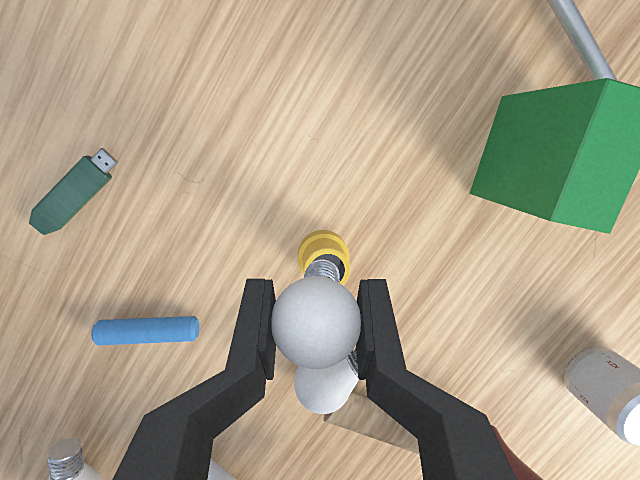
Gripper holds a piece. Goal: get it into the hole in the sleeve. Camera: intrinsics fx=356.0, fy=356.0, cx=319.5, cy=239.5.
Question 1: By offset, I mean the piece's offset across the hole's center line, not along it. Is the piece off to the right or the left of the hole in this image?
The left
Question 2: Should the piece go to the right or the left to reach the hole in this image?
The right
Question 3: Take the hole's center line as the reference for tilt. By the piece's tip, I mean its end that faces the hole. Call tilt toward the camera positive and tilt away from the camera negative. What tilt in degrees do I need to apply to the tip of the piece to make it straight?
-4°
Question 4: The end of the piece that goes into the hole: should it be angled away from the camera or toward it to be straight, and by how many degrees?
Away from the camera, 4°
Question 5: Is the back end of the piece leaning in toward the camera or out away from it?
away
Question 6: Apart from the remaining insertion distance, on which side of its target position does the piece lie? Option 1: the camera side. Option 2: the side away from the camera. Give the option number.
1
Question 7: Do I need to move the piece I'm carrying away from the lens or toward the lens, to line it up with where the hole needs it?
I need to move it away from the lens.
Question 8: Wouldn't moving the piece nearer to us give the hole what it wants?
No
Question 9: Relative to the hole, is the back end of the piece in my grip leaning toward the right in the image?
No
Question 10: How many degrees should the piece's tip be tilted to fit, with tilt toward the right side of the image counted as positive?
-10°
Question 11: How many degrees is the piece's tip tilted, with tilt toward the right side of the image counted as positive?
10°
